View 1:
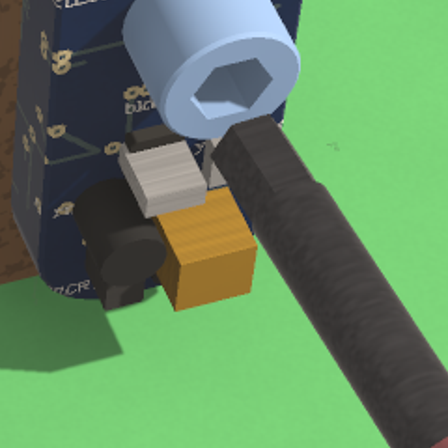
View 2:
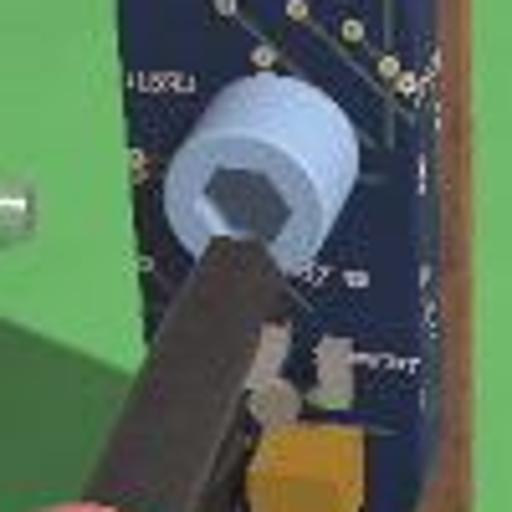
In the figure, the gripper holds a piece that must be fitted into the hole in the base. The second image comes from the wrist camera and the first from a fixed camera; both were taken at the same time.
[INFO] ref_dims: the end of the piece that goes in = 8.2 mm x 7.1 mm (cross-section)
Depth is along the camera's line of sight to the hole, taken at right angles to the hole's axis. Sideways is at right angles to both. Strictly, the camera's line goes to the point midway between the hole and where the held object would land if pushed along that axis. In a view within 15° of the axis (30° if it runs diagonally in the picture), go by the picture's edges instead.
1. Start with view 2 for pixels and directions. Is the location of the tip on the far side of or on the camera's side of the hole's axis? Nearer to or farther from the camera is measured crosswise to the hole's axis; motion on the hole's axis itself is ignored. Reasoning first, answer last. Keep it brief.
View 2: tip at (239, 271), hole at (243, 208)
View 1: tip at (244, 141), hole at (231, 89)
Let g be the gap along the axis, d the offset away from view 2's camera, and s the offset to the right in view 2
s ≈ 2.4 mm
In view 2 it looks 4.7 mm out along the axis: 0.56 g + 0.83 d - 0.01 s = 4.7
In view 1 it looks 5.1 mm out along the axis: 0.8 g + 0.37 d + 0.48 s = 5.1
Solving: g = 3.3 mm, d = 3.4 mm
=> far side
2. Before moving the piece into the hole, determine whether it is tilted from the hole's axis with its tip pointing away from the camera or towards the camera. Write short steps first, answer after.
If it were straight, the piece would be seen about 35° from end-on
It's seen about 32° from end-on
Its tail end leans 35 - 32 = 3° towards the camera, so its tip points away from the camera
=> away
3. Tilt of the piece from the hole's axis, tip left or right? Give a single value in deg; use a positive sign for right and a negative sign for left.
-3
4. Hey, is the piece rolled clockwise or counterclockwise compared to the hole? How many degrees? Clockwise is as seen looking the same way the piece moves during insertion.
0°
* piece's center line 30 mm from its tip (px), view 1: (386, 360)
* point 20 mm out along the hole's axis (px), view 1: (310, 238)
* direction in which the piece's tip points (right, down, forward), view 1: [-0.36, -0.72, 0.59]
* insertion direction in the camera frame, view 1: [-0.29, -0.76, 0.58]
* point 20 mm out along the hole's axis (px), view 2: (170, 331)
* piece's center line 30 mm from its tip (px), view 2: (151, 466)
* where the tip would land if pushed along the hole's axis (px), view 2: (251, 251)
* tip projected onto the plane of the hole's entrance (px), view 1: (232, 116)
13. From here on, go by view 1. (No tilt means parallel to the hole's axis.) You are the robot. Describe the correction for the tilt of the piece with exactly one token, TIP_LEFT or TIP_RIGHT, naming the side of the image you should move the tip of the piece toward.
TIP_RIGHT
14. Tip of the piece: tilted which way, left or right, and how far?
4° to the left
